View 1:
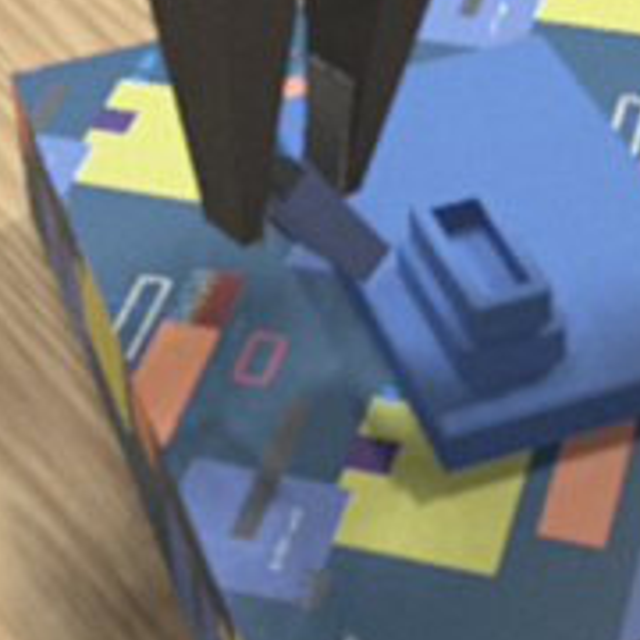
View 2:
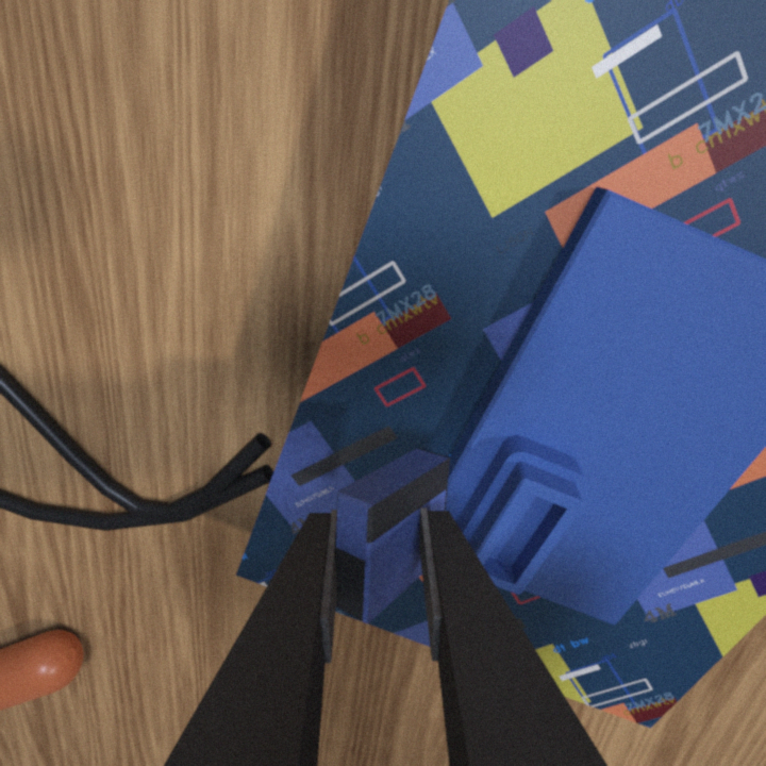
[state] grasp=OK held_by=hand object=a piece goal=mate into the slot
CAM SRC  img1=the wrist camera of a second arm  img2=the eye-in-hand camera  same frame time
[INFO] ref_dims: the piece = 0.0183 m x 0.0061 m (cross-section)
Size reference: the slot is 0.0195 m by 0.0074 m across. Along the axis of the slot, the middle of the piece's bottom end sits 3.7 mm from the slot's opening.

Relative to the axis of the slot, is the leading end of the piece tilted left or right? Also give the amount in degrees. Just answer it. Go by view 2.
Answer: 28° right
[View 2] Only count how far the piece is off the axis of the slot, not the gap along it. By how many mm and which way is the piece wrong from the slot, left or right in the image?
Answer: 14.9 mm left
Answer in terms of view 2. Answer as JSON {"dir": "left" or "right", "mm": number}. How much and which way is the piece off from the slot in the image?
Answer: {"dir": "left", "mm": 14.9}
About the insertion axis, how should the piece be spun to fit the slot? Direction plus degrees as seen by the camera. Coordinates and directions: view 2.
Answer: CW 22°
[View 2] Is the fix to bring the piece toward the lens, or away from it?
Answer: Away from the lens, 12.9 mm.
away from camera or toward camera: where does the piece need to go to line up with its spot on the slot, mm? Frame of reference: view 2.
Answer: away from camera, 12.9 mm
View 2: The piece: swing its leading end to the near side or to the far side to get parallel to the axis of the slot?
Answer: near side
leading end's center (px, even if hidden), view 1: (338, 243)
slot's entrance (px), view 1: (479, 244)
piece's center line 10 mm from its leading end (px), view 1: (299, 205)
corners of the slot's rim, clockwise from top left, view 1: (428, 208), (476, 196), (533, 281), (482, 295)
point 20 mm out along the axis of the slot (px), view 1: (479, 129)
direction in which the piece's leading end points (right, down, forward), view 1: [0.51, 0.58, 0.64]
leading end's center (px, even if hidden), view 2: (431, 501)
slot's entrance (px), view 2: (521, 541)
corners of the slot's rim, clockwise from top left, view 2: (529, 493), (567, 508), (514, 584), (479, 571)
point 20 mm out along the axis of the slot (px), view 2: (541, 633)
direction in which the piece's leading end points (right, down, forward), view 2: [0.58, -0.18, 0.79]
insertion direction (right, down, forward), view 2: [0.10, -0.40, 0.91]
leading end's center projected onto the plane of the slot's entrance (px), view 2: (431, 488)
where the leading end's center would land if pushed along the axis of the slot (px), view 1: (339, 264)
